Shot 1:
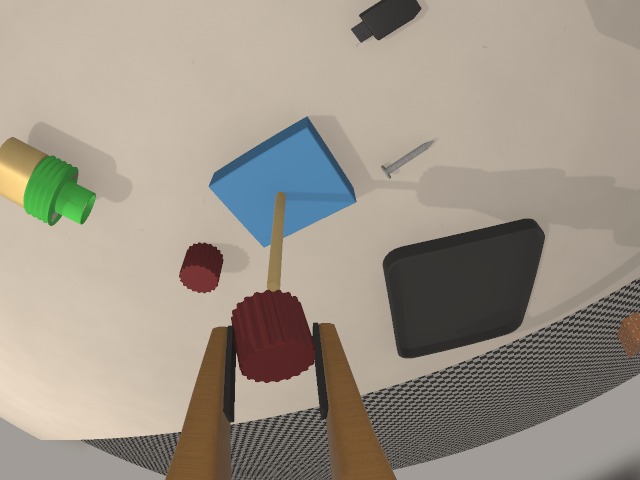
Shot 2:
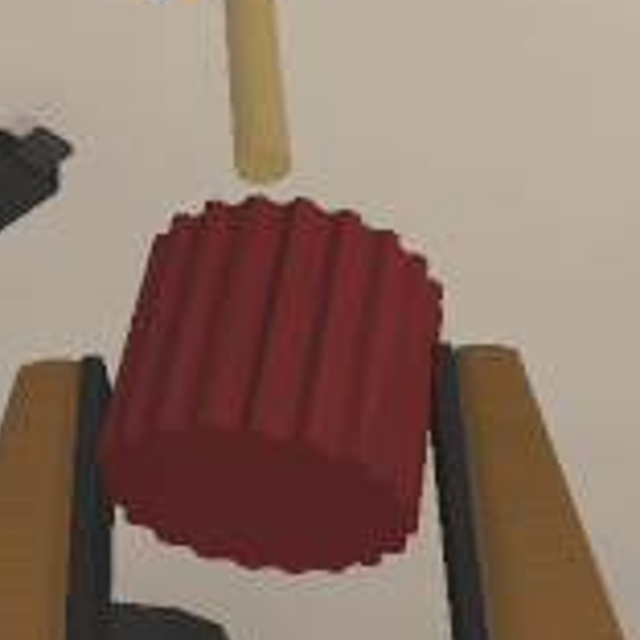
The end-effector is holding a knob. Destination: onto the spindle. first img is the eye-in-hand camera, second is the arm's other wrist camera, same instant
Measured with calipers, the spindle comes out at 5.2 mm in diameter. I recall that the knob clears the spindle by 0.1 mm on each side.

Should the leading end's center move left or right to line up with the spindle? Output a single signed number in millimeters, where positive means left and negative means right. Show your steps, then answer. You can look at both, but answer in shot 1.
Leading end at (266, 313), spindle at (273, 287)
Gap along the axis ≈ 13.5 mm
Pushed straight on, it lands at (268, 286)
Its miss has a component of 4.7 px left
Scale that way ≈ 2.59 px/mm
Offset = 4.7 / 2.59 = 1.8 mm
Answer: -1.8
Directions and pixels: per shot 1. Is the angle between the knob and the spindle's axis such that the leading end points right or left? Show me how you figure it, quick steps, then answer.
Leading end at (266, 313)
20 mm back along its center line: (278, 360)
If it were straight, that would be at (263, 361)
The difference has a component of 15.1 px right
At about 3.07 px/mm, that's 15.1 / 3.07 = 4.9 mm
Its tail end leans asin(4.9 / 20) = 14° that way, so its leading end points left
Answer: left
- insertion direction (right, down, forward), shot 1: [-0.04, -0.65, 0.76]
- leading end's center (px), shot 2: (295, 288)
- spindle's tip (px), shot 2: (263, 166)
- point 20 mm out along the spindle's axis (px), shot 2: (281, 350)
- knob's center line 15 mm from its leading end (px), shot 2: (266, 438)
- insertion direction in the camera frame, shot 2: [-0.16, -0.70, 0.70]
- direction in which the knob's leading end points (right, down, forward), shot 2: [0.09, -0.69, 0.72]
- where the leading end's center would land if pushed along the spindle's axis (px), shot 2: (282, 168)
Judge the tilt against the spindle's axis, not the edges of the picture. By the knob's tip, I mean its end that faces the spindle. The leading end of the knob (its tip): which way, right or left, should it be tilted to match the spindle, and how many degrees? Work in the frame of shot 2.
Left, 14°
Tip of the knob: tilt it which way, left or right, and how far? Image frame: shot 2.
14° to the left
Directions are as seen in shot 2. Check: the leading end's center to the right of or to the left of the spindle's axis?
right
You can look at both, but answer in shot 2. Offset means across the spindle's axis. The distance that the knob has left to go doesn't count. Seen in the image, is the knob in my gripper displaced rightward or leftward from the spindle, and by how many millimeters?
Rightward, 1.8 mm
